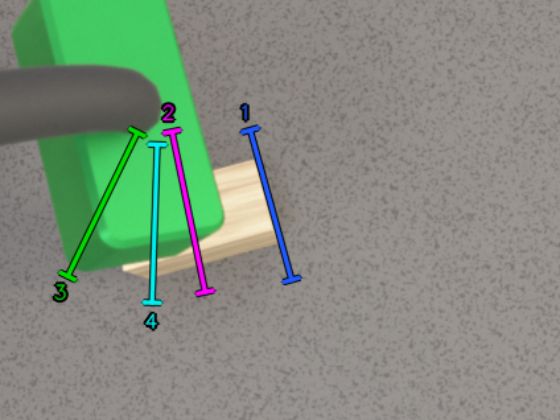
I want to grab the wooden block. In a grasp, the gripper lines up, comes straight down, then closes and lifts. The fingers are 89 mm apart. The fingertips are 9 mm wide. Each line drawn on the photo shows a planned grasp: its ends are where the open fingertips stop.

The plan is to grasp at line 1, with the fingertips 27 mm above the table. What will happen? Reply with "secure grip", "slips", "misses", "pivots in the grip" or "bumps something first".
secure grip
